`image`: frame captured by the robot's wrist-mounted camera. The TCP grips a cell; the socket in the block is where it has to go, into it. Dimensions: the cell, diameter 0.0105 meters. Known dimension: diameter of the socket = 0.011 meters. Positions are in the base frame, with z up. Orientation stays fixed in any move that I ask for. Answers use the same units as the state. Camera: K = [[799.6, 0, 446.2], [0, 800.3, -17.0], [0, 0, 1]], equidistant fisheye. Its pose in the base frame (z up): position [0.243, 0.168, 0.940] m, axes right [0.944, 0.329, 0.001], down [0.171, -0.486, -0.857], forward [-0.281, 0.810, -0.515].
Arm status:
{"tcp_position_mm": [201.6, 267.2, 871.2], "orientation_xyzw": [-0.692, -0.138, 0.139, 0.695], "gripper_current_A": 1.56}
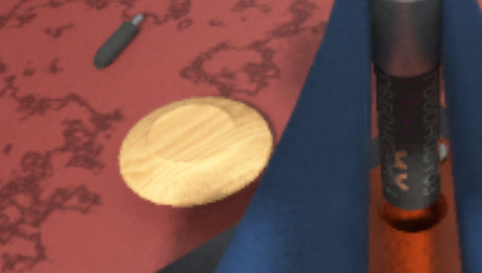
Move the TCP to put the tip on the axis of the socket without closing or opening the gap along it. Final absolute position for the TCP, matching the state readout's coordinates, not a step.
[201.6, 267.2, 871.2]
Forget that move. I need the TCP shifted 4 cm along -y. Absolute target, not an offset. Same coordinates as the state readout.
[201.6, 227.2, 871.2]
